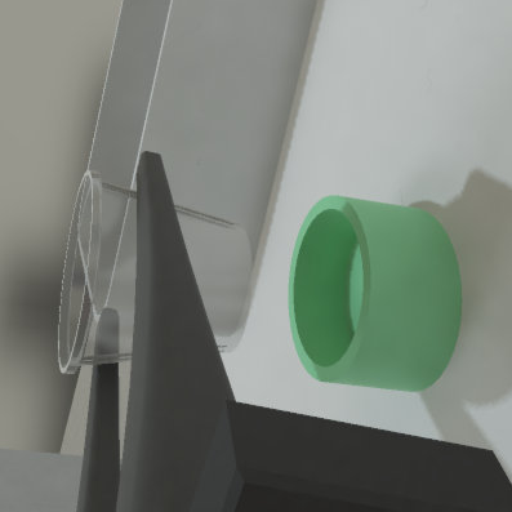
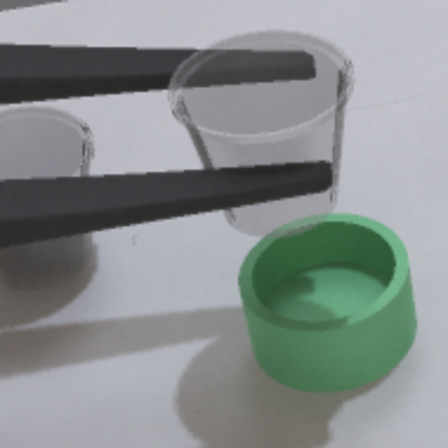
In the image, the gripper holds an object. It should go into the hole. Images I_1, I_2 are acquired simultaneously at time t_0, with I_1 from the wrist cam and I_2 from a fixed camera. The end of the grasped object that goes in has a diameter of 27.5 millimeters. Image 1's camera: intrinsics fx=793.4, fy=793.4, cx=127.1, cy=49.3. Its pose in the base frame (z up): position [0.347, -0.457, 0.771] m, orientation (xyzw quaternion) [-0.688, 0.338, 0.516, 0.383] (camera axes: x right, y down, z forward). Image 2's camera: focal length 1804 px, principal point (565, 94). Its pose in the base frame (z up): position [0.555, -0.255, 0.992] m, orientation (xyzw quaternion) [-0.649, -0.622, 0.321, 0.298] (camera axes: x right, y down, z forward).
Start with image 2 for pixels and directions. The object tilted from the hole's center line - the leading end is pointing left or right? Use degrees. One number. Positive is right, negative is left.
-1
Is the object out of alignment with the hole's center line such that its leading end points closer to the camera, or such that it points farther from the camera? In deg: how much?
closer, 2 degrees
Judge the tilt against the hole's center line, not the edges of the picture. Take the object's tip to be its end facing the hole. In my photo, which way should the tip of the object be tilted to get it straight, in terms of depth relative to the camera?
Away from the camera
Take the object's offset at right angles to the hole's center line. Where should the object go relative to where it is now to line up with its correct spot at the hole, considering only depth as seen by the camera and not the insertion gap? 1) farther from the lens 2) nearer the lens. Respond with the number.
1
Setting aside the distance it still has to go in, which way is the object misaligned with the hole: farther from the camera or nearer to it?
Nearer
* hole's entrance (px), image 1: (325, 285)
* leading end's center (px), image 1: (231, 286)
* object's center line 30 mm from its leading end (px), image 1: (98, 271)
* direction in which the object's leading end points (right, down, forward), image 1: [0.98, 0.16, 0.14]
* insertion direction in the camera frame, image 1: [0.97, 0.18, 0.17]
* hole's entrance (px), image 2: (323, 269)
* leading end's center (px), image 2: (280, 200)
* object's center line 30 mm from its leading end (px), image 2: (264, 99)
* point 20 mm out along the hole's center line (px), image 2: (313, 210)
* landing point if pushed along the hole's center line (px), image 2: (295, 277)
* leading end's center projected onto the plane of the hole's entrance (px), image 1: (337, 300)
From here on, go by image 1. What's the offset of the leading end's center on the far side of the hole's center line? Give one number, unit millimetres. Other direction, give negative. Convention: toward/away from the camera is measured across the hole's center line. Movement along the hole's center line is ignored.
-7
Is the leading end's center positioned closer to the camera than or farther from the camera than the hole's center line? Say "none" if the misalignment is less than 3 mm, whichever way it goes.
closer
